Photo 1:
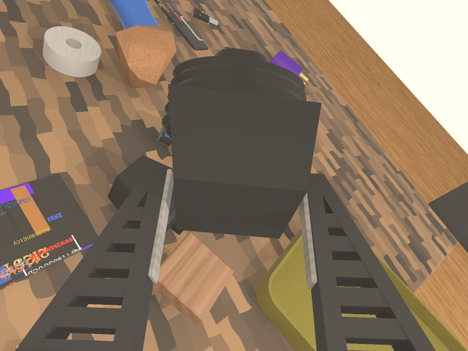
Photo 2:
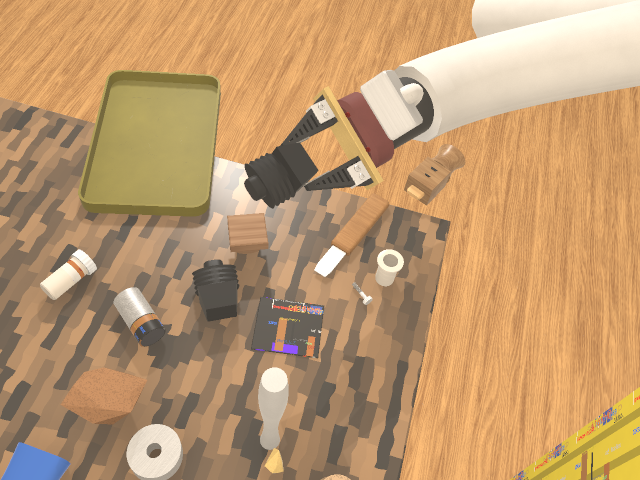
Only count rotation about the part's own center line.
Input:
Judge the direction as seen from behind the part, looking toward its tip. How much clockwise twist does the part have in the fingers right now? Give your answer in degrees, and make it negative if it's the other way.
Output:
6.2

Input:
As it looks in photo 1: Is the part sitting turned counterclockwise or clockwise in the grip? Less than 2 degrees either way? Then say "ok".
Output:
clockwise

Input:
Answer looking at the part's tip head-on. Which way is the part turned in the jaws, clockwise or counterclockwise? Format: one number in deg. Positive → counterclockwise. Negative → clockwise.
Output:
6.2

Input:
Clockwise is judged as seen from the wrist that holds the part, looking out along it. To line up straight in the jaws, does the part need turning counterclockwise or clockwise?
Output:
counterclockwise
